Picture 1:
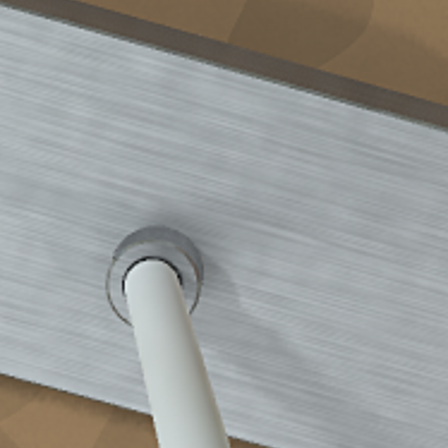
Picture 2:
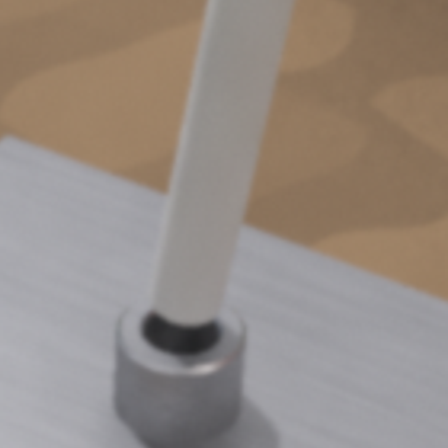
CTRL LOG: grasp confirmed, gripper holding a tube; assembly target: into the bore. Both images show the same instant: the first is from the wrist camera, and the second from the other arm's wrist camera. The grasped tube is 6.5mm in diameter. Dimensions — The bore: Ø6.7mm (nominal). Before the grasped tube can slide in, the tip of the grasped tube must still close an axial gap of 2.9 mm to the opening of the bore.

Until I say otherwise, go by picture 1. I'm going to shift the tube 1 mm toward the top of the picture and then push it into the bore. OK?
Not yet. That move goes the wrong way. Swing the tube's tail end 7.9 degrees to the left and 4.7 degrees toward the top of the picture, pivoting on its tip. Shift the tube 1 mm toward the bottom of the picture. Then push it straight in.
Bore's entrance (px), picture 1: [153, 286]
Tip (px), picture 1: [151, 286]
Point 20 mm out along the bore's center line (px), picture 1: [142, 325]
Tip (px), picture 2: [185, 297]
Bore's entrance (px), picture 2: [181, 328]
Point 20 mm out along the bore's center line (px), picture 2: [192, 138]
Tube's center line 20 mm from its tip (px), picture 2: [224, 123]
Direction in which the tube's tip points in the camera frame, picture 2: [-0.19, 0.75, 0.63]
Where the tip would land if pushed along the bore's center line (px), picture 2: [183, 324]
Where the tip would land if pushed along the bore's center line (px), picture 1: [153, 280]
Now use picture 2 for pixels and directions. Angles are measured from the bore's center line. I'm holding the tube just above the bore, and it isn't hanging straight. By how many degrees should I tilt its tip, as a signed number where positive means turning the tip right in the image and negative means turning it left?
6.6°
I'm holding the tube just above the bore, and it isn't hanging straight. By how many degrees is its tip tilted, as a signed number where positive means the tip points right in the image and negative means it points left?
-6.6°
